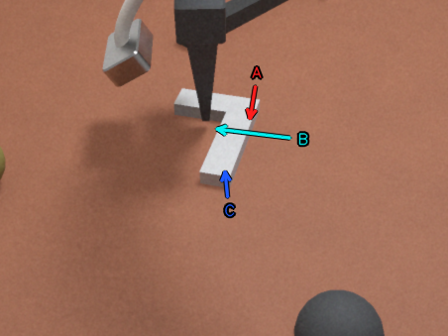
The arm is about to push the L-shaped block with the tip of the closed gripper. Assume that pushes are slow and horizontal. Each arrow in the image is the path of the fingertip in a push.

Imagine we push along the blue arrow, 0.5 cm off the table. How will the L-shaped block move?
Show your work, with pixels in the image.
The push goes from [227, 196] to [225, 172].
In the image, it goes mostly up.
The center of mass is at [222, 127].
The push's line passes through the center of mass.
Pushing up, through the center of mass, slides it with almost no turn.
Answer: It slides along with almost no turn.
